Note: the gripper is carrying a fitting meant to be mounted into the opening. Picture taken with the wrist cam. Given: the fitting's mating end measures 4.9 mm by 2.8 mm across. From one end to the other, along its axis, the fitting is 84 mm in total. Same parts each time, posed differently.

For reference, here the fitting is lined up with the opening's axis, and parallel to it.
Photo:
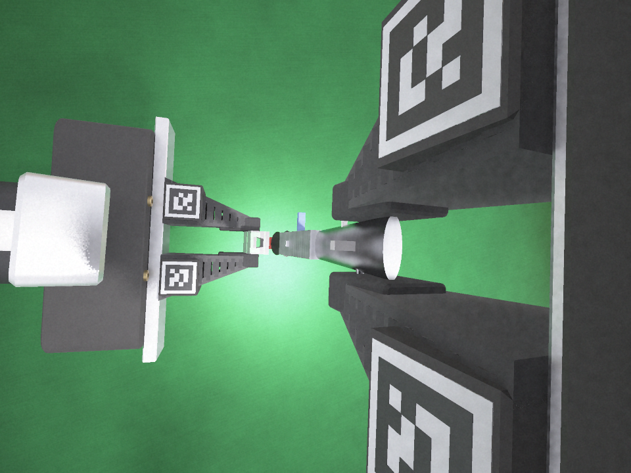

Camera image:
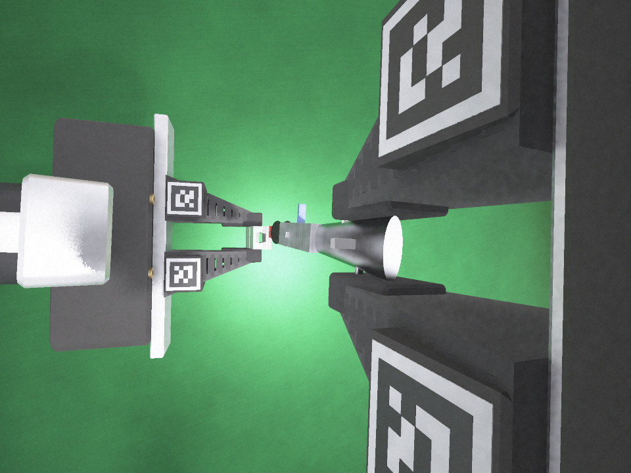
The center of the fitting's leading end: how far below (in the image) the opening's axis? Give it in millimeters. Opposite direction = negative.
-2.8
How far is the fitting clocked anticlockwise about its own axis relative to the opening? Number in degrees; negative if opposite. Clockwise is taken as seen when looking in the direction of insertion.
-2
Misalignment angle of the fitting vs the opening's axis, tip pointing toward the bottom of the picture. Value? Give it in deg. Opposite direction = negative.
-3
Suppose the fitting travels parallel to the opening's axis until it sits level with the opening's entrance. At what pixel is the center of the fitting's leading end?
(259, 232)
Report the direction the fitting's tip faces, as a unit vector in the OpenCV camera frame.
[-0.37, -0.05, 0.93]
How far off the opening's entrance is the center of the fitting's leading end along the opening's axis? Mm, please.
Can't tell exactly from nearly end-on: probably 18 to 35 mm. A look from the side would help.
